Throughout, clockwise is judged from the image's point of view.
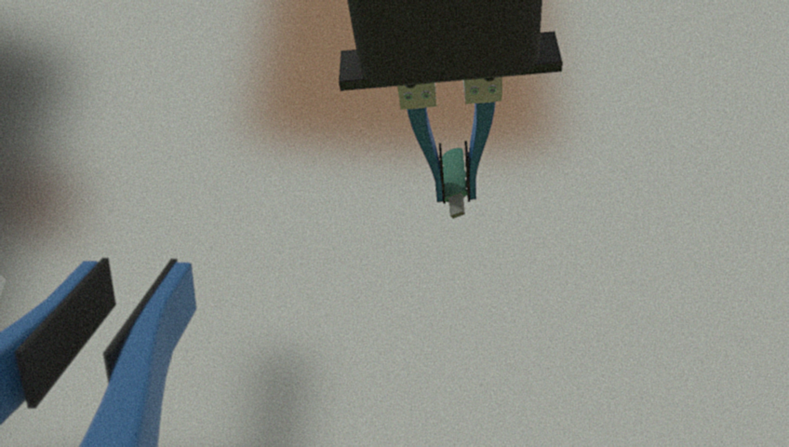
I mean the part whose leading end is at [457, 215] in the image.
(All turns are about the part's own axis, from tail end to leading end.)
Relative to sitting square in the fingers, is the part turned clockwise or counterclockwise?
Counterclockwise

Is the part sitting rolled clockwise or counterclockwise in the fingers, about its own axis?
Counterclockwise

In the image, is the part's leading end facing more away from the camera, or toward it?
Toward
